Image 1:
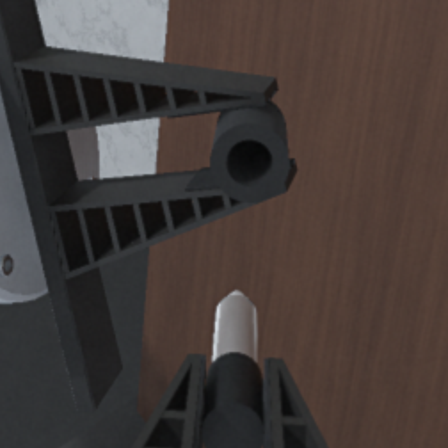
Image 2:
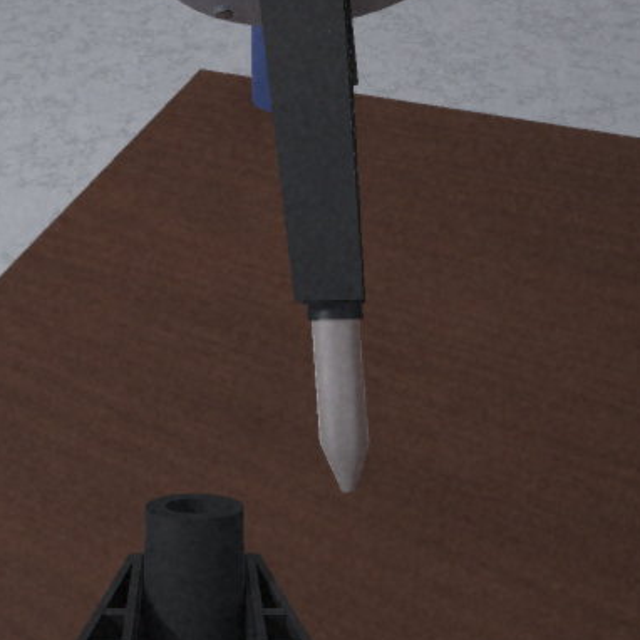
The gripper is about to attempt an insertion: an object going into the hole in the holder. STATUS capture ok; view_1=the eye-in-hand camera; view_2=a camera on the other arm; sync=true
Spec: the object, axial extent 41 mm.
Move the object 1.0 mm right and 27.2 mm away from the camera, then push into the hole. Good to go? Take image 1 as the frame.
Not yet. That move goes the wrong way. Shift the object 1.0 mm right and 27.2 mm towards the camera. Then guide it straight in.
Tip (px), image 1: [237, 295]
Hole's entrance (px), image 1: [249, 163]
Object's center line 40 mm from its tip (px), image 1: [233, 430]
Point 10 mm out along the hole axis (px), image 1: [248, 181]
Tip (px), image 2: [348, 491]
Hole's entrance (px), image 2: [194, 505]
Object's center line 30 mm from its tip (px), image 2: [334, 306]
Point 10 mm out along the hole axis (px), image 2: [194, 444]
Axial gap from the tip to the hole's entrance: 4.2 mm
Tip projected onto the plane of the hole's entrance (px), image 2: [349, 519]
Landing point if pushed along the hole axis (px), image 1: [237, 284]
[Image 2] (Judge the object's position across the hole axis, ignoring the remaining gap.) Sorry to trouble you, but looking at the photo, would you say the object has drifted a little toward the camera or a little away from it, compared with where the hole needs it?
toward
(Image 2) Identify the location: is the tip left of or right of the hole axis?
Right
